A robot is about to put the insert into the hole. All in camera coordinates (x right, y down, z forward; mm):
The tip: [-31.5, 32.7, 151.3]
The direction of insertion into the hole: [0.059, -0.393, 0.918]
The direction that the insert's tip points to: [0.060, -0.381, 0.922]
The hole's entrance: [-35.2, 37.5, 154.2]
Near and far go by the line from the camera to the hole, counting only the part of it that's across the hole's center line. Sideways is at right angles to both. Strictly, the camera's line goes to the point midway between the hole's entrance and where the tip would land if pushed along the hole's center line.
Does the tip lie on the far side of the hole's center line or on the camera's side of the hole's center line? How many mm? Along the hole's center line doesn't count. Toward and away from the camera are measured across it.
camera's side, 7 mm
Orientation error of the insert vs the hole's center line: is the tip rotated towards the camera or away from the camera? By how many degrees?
away, 1°
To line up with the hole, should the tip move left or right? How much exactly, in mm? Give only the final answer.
left, 1 mm
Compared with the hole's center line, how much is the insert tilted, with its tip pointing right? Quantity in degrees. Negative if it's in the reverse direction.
0
